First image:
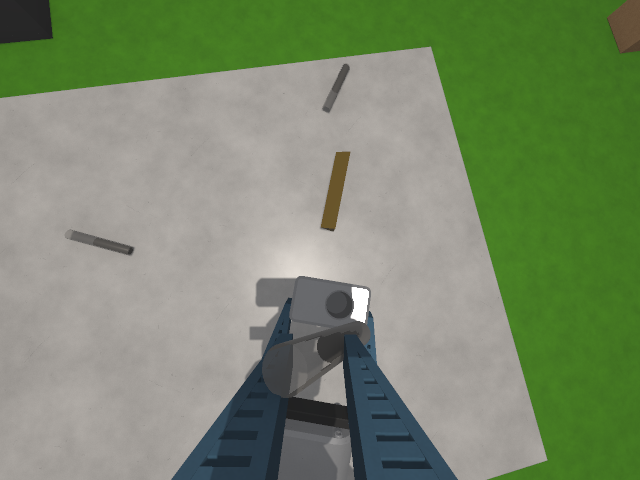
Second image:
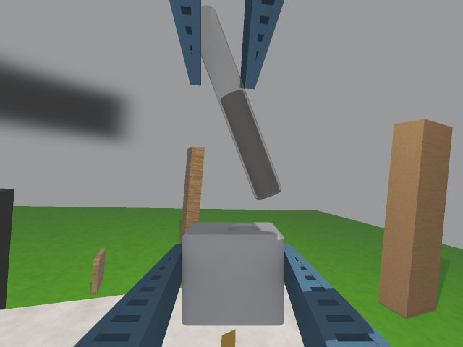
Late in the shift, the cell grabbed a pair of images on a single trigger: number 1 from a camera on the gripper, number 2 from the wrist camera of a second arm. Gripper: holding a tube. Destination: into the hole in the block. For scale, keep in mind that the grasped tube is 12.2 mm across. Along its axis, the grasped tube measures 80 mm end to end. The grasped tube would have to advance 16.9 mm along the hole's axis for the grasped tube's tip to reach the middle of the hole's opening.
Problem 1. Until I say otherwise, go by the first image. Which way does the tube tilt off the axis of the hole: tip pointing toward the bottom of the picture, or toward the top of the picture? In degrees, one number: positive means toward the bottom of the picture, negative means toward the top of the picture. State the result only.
2
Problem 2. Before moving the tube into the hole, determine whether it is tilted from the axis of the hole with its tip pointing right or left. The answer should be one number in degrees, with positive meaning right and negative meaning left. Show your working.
Tip at [358, 333]
50 mm back along its center line: [325, 349]
If it were straight, that would be at [379, 357]
The difference has a component of 53.3 px left
At about 3.02 px/mm, that's 53.3 / 3.02 = 17.6 mm
Its back end leans asin(17.6 / 50) = 21° that way, so its tip points right
Answer: 21
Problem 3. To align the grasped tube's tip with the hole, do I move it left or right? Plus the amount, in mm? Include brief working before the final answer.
Tip at [358, 333], hole at [339, 305]
Gap along the axis ≈ 16.9 mm
Pushed straight in, it lands at [354, 328]
Its miss has a component of 14.7 px right
Scale that way ≈ 1.77 px/mm
Offset = 14.7 / 1.77 = 8.3 mm
Answer: left, 8.3 mm
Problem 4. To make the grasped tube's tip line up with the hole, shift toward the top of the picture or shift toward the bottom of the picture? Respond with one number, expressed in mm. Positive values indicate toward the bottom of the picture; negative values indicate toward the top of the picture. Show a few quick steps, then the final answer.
Tip at [358, 333], hole at [339, 305]
Gap along the axis ≈ 16.9 mm
Pushed straight in, it lands at [354, 328]
Its miss has a component of 23.6 px toward the bottom of the picture
Scale that way ≈ 1.83 px/mm
Offset = 23.6 / 1.83 = 12.9 mm
Answer: -12.9
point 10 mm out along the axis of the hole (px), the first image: [340, 306]
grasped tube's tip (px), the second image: [268, 194]
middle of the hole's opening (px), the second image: [243, 227]
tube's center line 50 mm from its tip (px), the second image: [227, 84]
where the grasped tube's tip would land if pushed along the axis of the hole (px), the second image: [268, 234]
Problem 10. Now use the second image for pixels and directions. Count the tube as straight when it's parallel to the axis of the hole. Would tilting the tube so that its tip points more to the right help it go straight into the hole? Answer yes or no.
no
